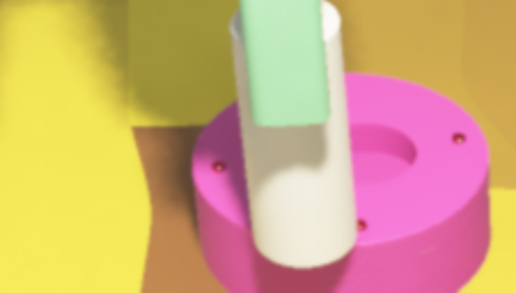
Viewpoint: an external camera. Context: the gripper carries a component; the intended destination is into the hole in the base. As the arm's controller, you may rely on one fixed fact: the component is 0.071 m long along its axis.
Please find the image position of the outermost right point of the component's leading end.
(357, 229)
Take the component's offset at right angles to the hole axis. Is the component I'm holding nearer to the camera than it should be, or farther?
It's nearer than it should be.
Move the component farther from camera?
Yes
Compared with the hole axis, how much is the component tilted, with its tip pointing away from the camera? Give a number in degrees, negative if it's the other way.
2
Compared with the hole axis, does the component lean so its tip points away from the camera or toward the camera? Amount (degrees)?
2° away
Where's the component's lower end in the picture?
(305, 232)
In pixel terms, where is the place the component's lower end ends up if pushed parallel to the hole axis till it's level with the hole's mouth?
(305, 240)
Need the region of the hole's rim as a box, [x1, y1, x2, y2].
[312, 123, 416, 184]
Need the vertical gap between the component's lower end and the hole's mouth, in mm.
2.6
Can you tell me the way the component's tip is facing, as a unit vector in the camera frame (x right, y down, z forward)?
[0.14, 0.89, 0.43]
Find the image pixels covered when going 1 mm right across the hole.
3.4
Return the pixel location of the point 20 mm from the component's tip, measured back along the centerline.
(299, 175)
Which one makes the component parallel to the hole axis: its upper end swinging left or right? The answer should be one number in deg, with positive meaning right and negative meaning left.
1
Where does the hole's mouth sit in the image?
(364, 153)
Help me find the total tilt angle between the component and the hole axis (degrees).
2
